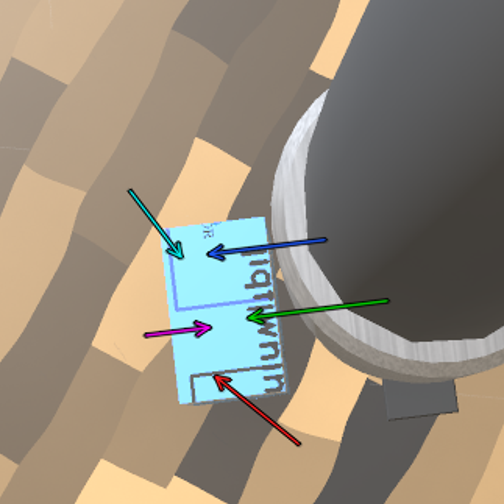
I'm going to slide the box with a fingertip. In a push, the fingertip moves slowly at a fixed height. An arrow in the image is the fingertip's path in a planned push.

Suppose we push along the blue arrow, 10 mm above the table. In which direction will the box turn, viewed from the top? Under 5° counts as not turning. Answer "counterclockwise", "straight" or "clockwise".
counterclockwise
